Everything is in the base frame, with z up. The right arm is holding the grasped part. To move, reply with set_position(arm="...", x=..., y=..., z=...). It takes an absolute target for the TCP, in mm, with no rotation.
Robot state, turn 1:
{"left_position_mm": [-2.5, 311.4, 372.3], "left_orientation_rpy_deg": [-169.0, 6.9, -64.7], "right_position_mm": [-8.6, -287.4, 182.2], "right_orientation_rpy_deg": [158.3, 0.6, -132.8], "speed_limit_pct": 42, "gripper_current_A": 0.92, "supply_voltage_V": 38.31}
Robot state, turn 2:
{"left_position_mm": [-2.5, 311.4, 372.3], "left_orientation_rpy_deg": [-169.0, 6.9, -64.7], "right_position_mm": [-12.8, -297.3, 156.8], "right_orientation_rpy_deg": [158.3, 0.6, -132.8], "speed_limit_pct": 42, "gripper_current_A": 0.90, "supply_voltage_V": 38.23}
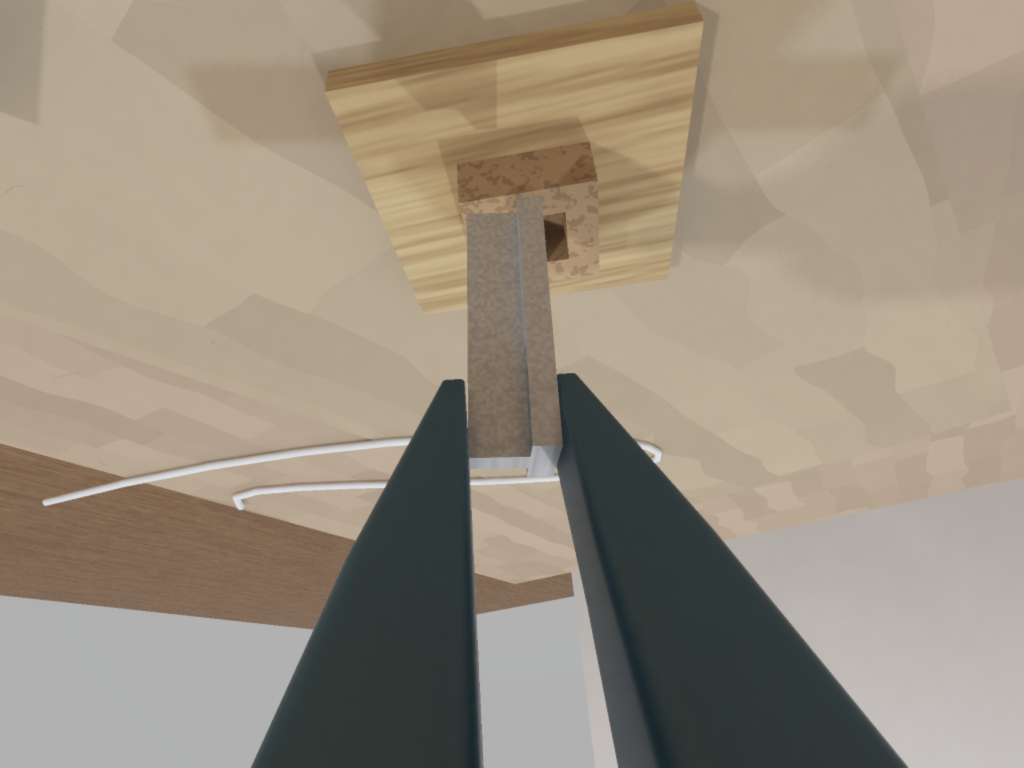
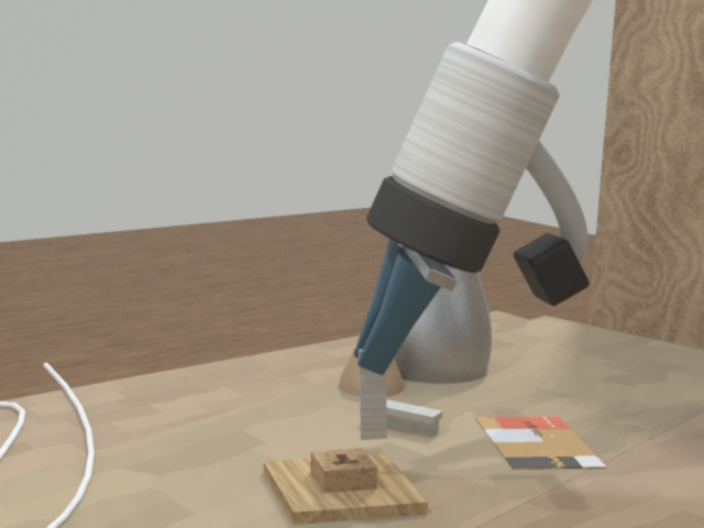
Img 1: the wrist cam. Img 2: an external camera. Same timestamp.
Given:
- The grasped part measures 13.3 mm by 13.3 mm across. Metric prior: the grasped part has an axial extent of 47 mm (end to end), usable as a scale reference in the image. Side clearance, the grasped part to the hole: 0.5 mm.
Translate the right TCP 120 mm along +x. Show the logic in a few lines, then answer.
Now at [-12.8, -297.3, 156.8]
Move by [120.0, 0.0, 0.0]
x: -12.8 + 120.0 = 107.2
y: -297.3 + 0.0 = -297.3
z: 156.8 + 0.0 = 156.8
So: set_position(arm="right", x=107.2, y=-297.3, z=156.8)

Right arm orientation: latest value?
[158.3, 0.6, -132.8]
